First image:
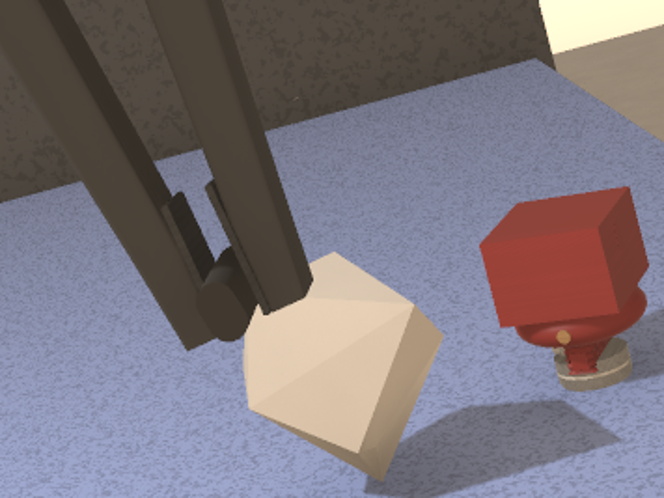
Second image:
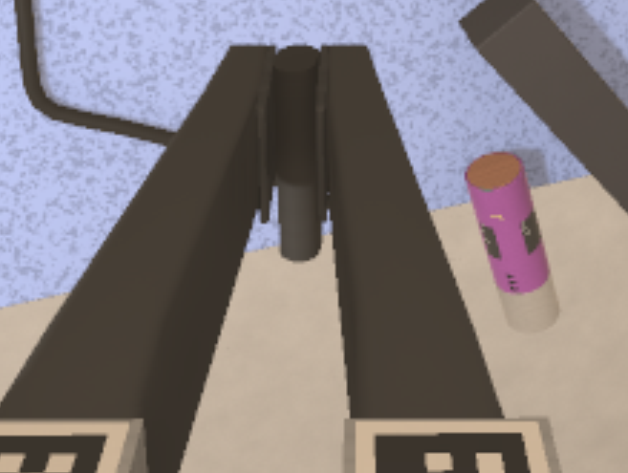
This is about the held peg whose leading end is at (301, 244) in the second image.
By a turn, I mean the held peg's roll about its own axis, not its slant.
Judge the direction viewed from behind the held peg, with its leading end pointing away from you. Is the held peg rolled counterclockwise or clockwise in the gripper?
Clockwise
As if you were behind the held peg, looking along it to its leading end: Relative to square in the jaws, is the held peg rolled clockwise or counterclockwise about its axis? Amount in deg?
Clockwise, 7.5°
